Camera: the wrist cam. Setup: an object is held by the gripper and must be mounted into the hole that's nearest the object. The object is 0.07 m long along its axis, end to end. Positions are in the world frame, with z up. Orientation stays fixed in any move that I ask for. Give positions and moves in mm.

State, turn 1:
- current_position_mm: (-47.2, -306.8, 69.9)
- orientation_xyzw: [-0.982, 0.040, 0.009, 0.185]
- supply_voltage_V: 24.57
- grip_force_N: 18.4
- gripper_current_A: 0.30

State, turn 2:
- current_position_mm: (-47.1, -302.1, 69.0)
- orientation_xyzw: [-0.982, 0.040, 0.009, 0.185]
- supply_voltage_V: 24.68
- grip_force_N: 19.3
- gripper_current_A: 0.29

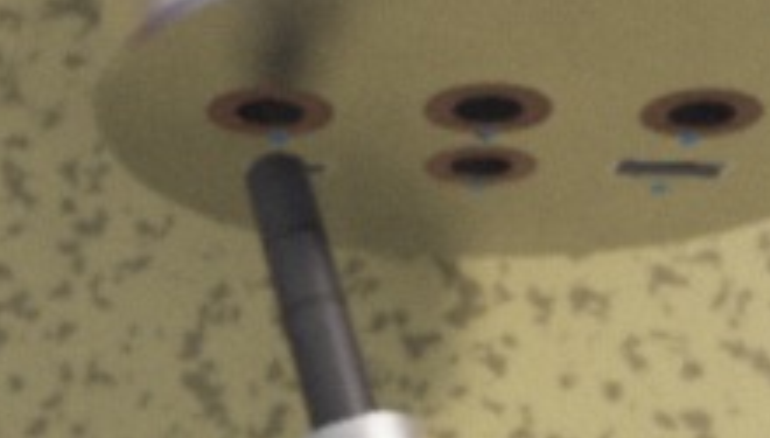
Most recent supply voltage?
24.68 V
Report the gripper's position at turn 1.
(-47.2, -306.8, 69.9)
